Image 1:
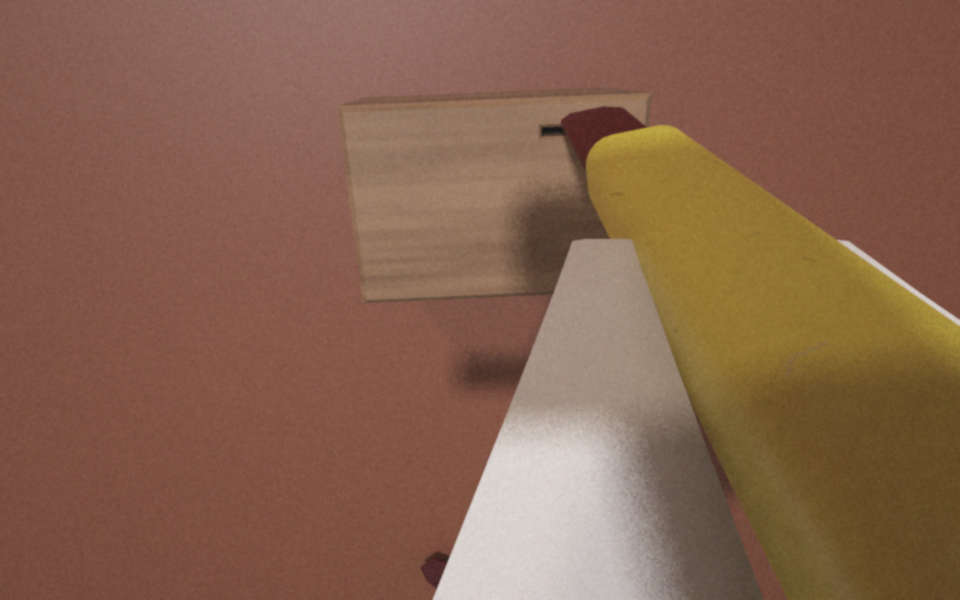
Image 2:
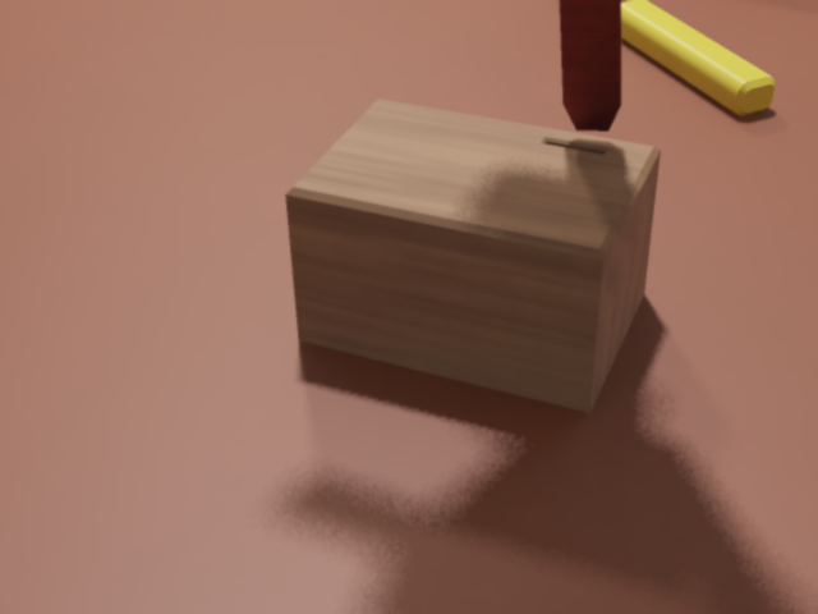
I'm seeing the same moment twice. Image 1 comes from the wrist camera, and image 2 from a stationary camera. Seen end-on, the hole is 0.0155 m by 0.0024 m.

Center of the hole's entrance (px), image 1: [572, 131]
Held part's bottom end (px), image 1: [586, 111]
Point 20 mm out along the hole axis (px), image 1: [588, 140]
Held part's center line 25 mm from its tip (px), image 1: [604, 132]
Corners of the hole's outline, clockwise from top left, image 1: [542, 127], [602, 125], [601, 134], [541, 137]
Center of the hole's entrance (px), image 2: [574, 145]
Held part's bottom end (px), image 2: [592, 130]
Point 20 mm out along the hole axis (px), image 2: [579, 73]
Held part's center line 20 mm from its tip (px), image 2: [591, 61]
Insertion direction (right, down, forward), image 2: [0.02, 0.81, 0.59]
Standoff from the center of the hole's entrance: 2.5 mm
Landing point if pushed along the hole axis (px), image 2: [592, 139]
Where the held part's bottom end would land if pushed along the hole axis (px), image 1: [584, 110]
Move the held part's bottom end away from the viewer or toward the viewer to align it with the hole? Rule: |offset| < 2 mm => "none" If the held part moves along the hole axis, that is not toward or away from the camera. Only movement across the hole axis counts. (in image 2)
Toward
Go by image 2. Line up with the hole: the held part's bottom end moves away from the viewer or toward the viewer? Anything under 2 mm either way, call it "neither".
Toward
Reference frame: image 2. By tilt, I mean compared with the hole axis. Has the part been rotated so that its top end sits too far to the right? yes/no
no
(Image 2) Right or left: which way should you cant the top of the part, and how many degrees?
Right, 5 degrees
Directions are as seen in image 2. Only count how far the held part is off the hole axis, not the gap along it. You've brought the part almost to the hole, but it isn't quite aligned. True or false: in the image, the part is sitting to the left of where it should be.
False
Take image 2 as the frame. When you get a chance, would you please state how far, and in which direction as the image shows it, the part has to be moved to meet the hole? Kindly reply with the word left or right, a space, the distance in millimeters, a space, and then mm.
left 4.3 mm
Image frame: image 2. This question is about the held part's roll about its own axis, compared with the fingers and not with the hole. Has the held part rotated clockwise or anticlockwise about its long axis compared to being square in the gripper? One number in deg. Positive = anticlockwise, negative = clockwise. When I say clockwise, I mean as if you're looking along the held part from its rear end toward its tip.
12
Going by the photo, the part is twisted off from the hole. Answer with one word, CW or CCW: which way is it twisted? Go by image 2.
CCW
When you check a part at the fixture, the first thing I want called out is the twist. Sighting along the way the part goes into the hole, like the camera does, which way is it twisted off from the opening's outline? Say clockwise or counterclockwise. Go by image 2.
counterclockwise
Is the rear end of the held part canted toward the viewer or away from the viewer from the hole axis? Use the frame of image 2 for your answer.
Toward
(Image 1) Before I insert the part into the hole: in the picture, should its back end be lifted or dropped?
Lifted
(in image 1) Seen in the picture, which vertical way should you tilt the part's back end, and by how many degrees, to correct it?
Up, 6°
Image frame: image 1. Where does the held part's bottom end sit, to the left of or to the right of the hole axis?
Right
